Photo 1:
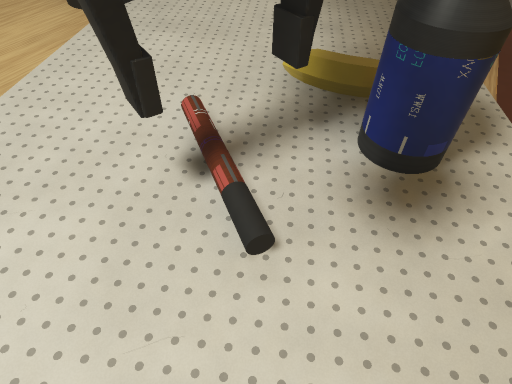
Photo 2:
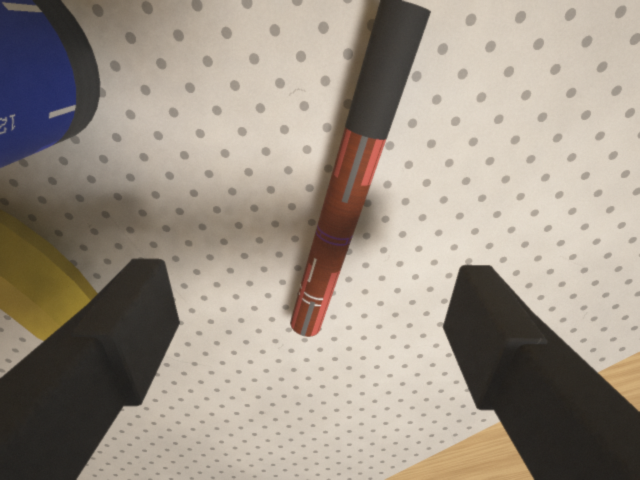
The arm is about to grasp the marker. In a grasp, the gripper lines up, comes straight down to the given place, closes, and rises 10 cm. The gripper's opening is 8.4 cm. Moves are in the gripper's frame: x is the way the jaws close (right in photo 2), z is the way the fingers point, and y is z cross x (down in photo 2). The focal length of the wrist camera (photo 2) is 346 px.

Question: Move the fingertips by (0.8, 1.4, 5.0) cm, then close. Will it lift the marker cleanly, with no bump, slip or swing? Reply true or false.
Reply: true

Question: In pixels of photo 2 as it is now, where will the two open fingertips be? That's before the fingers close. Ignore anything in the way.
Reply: (237, 246) and (424, 249)

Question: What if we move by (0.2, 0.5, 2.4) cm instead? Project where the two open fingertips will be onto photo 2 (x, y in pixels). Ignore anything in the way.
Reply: (204, 263) and (431, 267)

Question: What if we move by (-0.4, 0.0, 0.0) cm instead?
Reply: (161, 293) and (438, 298)
